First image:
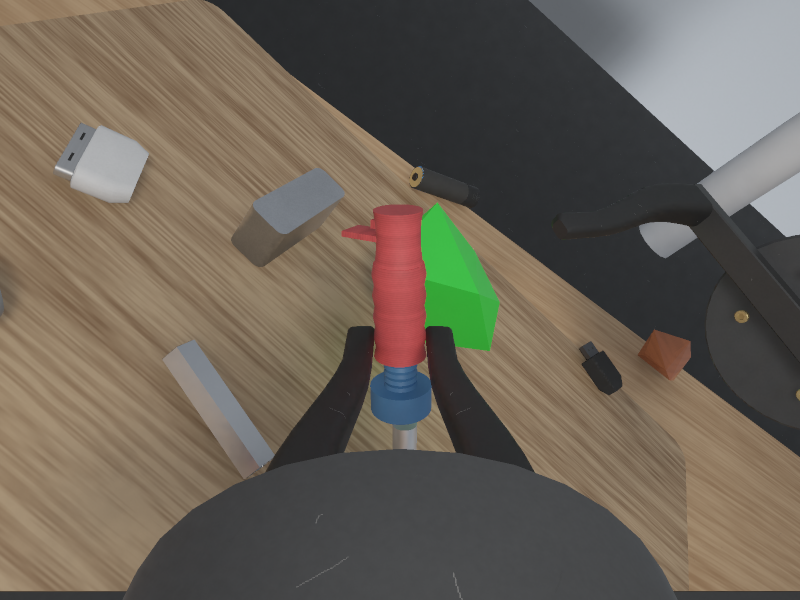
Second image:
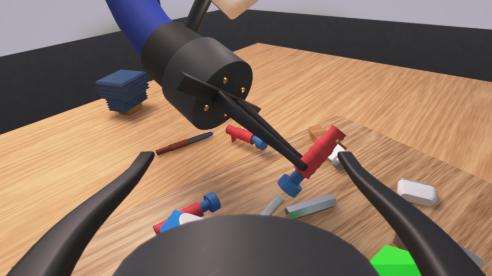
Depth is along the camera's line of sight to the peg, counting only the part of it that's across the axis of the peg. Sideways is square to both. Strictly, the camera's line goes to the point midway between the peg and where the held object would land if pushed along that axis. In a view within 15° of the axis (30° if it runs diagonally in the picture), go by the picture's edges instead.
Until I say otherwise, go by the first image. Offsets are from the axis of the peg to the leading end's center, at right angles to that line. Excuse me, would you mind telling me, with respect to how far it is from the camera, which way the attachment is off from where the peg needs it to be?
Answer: Too near the camera

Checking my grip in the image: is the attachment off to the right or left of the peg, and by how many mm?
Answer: Left, 1.1 mm

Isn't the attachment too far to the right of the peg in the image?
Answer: No

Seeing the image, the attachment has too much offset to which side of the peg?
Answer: The left
